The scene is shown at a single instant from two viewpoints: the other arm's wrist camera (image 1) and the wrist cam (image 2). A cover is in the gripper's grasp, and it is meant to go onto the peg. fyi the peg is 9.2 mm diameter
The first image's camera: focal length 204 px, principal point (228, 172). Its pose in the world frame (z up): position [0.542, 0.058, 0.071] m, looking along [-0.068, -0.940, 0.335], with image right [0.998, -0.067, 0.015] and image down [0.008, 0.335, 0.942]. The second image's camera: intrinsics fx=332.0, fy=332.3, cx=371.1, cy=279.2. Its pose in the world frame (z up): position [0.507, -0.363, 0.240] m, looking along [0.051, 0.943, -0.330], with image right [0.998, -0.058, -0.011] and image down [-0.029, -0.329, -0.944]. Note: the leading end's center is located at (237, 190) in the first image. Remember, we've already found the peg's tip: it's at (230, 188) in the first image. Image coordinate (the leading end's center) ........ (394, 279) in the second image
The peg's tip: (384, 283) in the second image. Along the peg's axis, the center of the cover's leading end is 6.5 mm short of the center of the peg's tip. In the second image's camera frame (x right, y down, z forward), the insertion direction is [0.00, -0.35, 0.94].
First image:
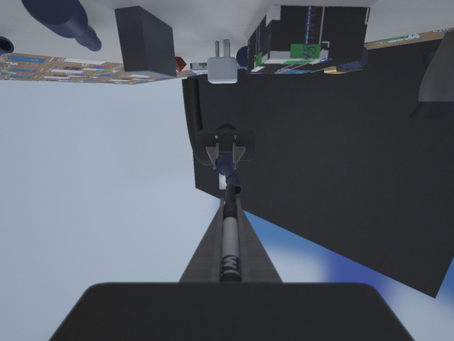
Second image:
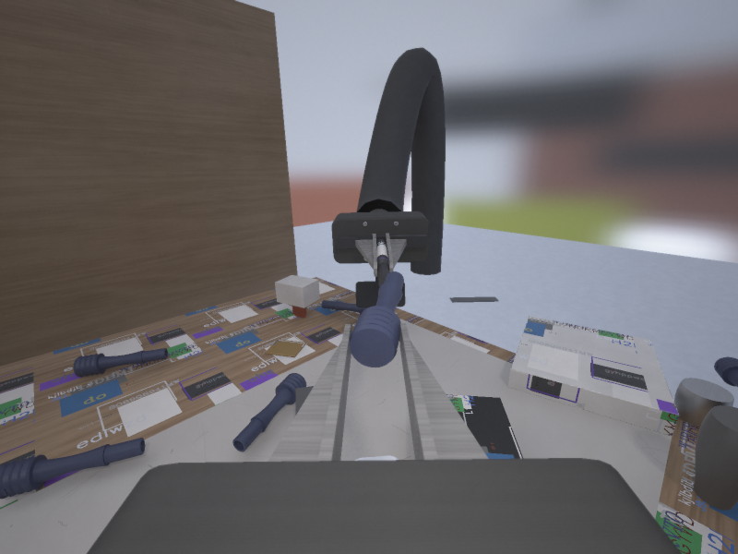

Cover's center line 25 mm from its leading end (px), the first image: (232, 180)
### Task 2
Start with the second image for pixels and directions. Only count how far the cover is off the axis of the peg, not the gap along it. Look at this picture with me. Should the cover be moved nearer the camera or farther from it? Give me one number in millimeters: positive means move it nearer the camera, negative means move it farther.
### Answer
-4.5 mm
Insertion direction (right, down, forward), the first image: [-0.01, 0.36, -0.93]
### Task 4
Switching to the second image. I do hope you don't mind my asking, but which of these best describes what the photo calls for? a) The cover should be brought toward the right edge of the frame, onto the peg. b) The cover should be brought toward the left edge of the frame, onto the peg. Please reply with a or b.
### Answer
b
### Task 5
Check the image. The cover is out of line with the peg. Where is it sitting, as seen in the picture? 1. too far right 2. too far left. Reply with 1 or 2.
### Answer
1
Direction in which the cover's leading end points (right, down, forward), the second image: [0.19, -0.37, 0.91]
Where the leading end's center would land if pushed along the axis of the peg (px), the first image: (237, 192)
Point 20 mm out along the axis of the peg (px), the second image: (385, 294)
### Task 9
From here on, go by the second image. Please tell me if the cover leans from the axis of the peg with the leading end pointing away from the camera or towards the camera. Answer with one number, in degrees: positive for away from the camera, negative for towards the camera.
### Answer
0
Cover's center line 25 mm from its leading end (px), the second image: (390, 293)
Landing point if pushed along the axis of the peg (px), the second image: (394, 276)
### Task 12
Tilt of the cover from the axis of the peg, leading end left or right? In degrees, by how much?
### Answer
Right, 11°
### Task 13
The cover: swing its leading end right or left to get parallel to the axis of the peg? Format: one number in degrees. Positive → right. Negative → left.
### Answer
-11
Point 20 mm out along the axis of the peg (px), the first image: (230, 180)
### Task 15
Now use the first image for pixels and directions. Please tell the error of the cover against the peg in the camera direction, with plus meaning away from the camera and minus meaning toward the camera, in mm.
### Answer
+5.8 mm
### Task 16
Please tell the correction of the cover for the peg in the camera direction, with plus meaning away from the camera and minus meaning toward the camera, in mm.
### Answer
-5.8 mm
